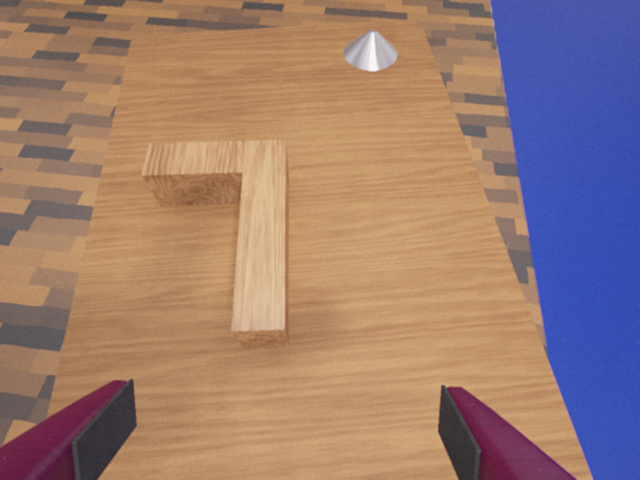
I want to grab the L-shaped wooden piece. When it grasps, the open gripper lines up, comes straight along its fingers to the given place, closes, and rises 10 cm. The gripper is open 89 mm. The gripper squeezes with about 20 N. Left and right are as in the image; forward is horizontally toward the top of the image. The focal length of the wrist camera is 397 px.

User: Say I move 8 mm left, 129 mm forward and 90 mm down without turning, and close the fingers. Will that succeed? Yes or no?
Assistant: Yes

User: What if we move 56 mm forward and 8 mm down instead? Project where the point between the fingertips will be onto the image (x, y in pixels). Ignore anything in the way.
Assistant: (294, 249)

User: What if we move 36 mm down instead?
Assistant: (293, 418)

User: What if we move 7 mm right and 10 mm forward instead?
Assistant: (309, 370)

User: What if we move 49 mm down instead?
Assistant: (295, 421)

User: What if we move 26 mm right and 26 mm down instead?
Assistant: (365, 415)

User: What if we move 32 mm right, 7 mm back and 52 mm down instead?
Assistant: (374, 441)

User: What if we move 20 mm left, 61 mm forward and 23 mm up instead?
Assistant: (228, 189)
